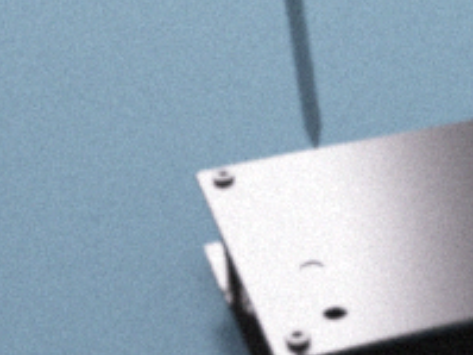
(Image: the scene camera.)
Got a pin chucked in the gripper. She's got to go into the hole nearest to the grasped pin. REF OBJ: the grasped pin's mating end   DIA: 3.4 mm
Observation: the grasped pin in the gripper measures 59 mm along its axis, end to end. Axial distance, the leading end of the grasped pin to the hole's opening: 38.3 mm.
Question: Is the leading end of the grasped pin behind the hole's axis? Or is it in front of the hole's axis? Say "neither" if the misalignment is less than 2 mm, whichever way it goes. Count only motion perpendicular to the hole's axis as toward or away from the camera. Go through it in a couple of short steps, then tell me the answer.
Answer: Leading end at (316, 150), hole at (334, 313)
Gap along the axis ≈ 38.3 mm
Pushed straight in, it lands at (330, 314)
Its miss has a component of 0.7 px toward the viewer
Scale that way ≈ 2.86 px/mm
Offset = 0.7 / 2.86 = 0.2 mm
So: neither
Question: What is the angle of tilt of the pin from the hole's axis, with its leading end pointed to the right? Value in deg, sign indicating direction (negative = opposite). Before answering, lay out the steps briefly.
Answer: Leading end at (316, 150)
20 mm back along its center line: (302, 56)
If it were straight, that would be at (308, 55)
The difference has a component of 5.8 px to the left
At about 5.47 px/mm, that's 5.8 / 5.47 = 1.1 mm
Its top leans asin(1.1 / 20) = 3° that way, so its leading end points to the right
So: 3
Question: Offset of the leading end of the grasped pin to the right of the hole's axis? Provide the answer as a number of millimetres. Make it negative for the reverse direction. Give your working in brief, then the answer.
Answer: Leading end at (316, 150), hole at (334, 313)
Gap along the axis ≈ 38.3 mm
Pushed straight in, it lands at (330, 314)
Its miss has a component of 4.3 px to the left
Scale that way ≈ 4.91 px/mm
Offset = 4.3 / 4.91 = 0.9 mm
So: -0.9
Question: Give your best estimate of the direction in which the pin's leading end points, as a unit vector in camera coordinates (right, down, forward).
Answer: [0.10, 0.79, 0.61]
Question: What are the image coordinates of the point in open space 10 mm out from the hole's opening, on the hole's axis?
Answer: (331, 272)
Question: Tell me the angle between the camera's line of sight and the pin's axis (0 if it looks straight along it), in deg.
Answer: 59°
